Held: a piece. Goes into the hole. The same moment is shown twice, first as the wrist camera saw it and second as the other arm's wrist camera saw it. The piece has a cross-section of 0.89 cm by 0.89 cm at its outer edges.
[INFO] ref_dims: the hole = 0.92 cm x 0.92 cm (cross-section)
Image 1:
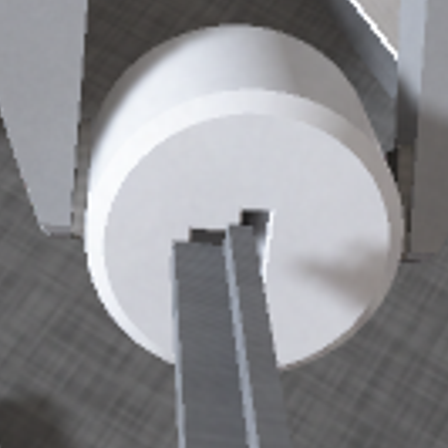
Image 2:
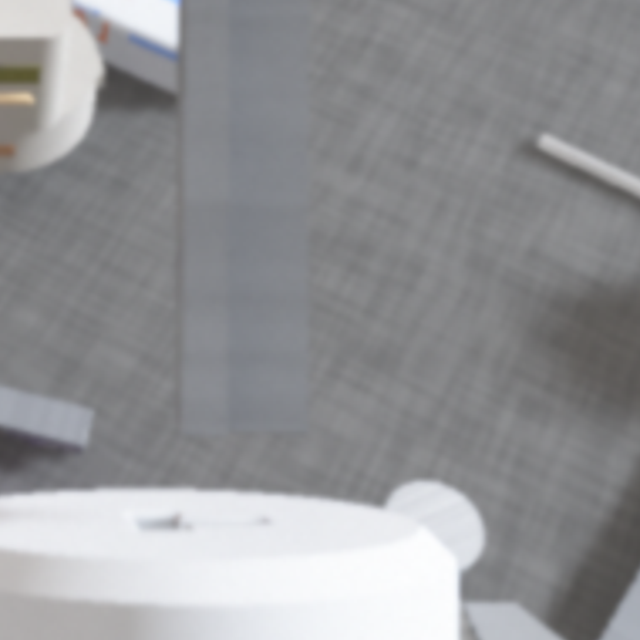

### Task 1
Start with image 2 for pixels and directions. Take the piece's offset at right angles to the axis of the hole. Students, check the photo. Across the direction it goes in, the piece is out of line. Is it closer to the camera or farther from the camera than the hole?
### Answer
Closer

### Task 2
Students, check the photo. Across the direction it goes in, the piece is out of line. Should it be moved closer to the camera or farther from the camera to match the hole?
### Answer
Farther
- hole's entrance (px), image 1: (228, 244)
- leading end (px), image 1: (209, 255)
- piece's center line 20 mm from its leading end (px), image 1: (217, 337)
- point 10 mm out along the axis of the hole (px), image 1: (234, 282)
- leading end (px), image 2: (241, 431)
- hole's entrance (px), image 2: (199, 520)
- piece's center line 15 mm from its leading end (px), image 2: (242, 219)
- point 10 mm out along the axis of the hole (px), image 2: (198, 378)
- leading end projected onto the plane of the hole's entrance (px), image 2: (242, 522)
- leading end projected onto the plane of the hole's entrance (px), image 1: (206, 231)
